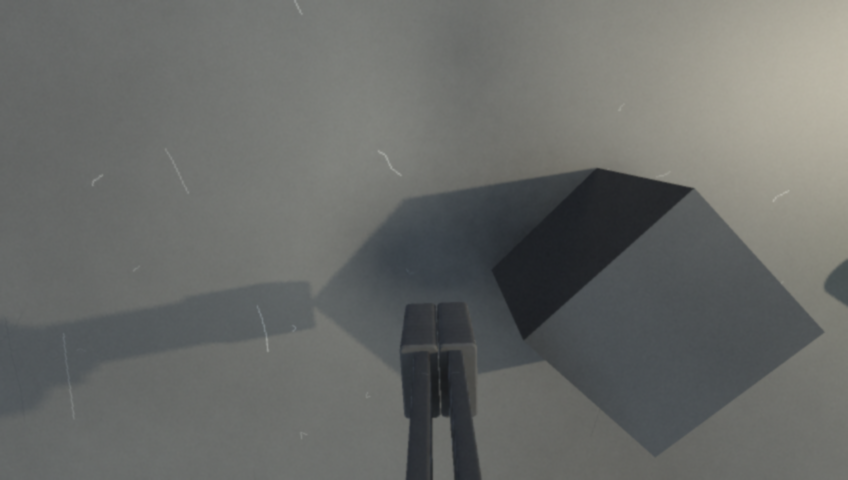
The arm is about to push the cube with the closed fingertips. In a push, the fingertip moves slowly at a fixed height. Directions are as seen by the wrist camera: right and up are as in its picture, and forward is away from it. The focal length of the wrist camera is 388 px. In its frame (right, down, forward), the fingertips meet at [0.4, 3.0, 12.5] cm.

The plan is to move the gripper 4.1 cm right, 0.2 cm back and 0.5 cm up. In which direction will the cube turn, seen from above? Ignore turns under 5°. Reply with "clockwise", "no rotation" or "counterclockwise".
no rotation

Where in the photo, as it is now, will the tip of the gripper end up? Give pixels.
[568, 319]

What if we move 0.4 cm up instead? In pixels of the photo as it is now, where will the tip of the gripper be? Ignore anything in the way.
[437, 321]

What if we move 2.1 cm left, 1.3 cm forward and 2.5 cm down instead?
[378, 395]
